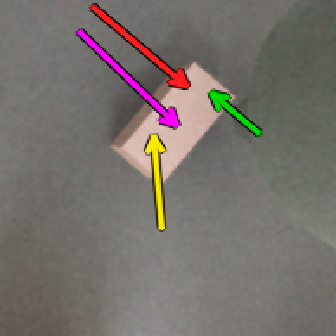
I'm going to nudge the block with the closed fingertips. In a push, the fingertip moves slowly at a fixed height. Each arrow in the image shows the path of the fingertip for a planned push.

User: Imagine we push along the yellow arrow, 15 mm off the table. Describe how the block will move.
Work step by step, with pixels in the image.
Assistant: The push goes from (161, 227) to (153, 137).
In the image, it goes mostly up.
The center of mass is at (168, 122).
The push's line passes left of the center of mass.
Pushing up, left of the center of mass, turns it clockwise.
Answer: It slides, and turns clockwise by about 25° (seen from above).
